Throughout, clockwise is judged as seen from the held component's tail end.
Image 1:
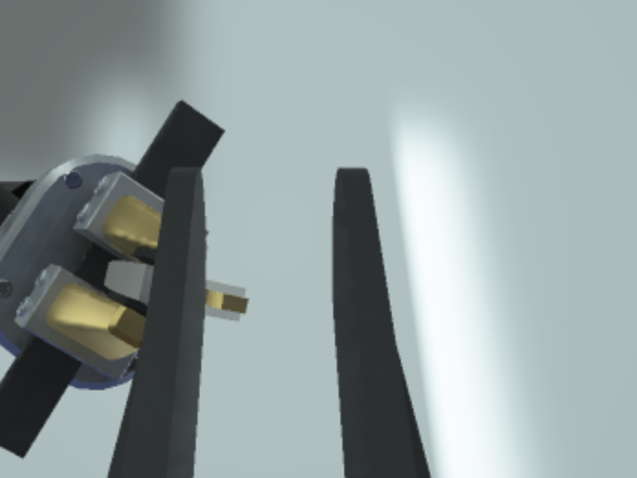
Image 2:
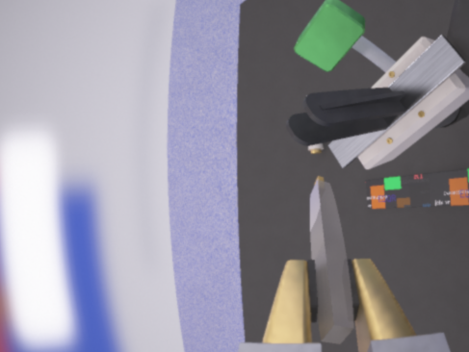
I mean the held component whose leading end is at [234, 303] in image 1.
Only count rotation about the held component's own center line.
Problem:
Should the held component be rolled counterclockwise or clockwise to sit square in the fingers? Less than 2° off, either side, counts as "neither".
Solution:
counterclockwise
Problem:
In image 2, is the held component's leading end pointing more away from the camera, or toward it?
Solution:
away
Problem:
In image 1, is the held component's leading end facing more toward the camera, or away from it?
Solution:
toward
